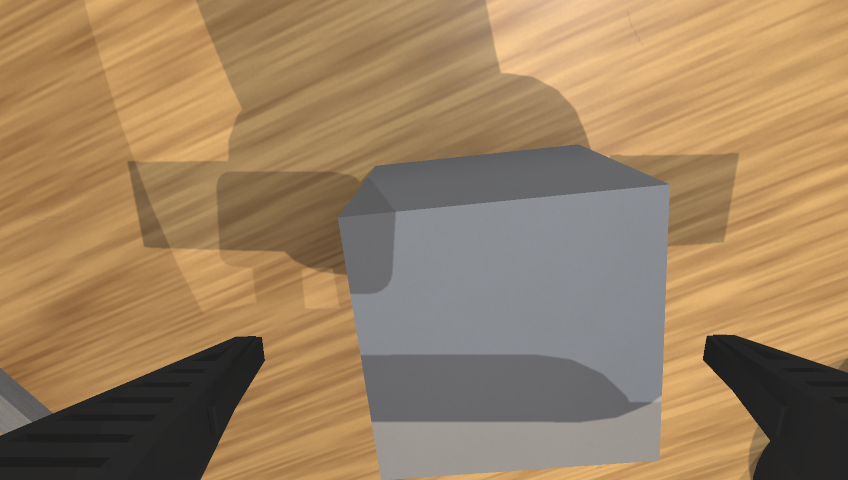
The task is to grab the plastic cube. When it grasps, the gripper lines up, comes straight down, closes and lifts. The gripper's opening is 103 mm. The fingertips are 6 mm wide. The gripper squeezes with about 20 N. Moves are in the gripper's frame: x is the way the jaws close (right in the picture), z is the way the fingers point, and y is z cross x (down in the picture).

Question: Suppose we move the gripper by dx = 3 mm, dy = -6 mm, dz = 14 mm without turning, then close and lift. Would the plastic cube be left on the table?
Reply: No.

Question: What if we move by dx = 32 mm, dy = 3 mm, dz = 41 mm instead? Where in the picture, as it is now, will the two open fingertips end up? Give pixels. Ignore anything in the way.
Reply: (409, 290) and (742, 288)

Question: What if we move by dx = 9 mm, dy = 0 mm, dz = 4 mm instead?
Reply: (307, 339) and (733, 337)

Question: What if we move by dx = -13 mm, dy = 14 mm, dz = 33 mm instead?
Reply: (263, 335) and (600, 334)

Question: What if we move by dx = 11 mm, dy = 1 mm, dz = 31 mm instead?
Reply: (337, 299) and (688, 297)
